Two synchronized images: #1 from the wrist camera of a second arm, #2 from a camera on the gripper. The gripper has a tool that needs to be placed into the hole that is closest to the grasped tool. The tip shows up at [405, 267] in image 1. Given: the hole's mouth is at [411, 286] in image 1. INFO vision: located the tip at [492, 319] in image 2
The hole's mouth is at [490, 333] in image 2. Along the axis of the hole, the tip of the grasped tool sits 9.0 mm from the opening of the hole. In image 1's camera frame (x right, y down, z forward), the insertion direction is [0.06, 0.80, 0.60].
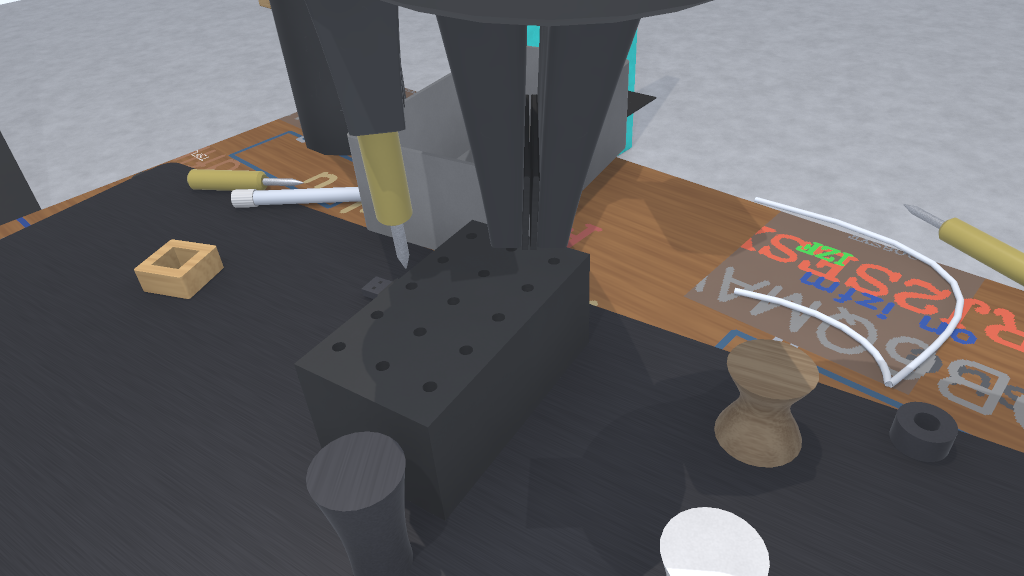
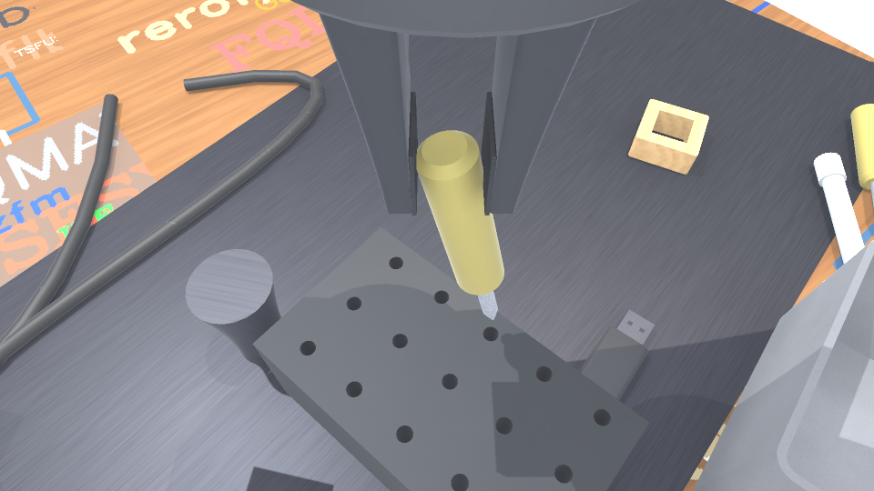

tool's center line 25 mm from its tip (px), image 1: [395, 220]
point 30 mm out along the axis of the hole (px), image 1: [400, 221]
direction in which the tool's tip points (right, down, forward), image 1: [0.03, 0.67, 0.75]
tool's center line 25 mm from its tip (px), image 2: [481, 280]
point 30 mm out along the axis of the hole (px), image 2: [499, 289]
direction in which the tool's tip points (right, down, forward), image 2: [0.20, 0.54, 0.82]
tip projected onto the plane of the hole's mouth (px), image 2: [490, 331]
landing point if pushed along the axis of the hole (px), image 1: [409, 286]
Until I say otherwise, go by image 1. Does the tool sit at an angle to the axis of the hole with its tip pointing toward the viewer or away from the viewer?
away
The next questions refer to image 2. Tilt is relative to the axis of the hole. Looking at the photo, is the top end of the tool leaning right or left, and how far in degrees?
Left, 11°
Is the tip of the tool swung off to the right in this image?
Yes.
